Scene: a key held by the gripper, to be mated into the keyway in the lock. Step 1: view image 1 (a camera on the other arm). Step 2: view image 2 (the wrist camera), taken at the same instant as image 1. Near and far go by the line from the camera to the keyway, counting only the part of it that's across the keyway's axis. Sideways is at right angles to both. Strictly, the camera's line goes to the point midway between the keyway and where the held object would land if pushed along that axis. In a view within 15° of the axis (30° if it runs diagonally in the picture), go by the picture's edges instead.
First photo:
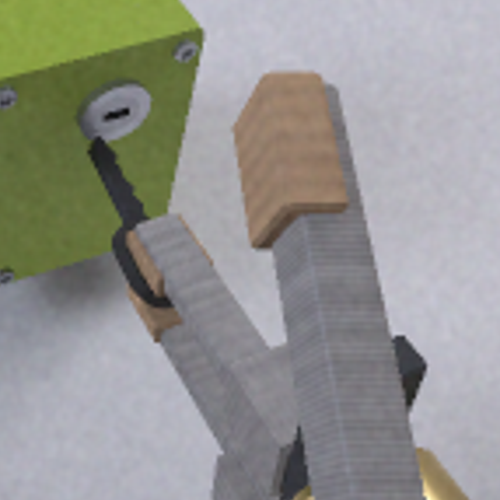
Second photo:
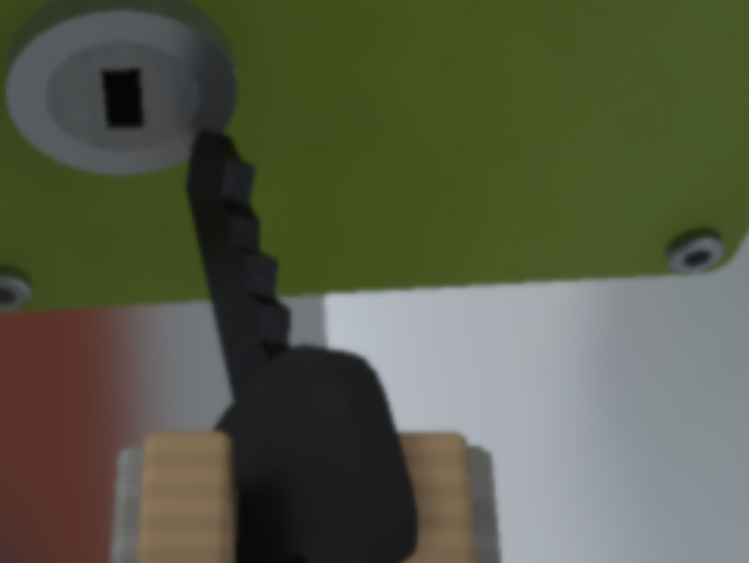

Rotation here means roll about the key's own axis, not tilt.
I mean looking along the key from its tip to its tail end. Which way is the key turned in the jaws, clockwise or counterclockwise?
Counterclockwise
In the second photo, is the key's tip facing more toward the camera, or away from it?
Away
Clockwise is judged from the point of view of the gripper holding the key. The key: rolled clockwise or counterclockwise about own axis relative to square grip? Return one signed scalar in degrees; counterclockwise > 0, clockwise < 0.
-31.5
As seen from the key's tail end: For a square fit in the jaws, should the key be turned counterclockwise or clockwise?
Counterclockwise
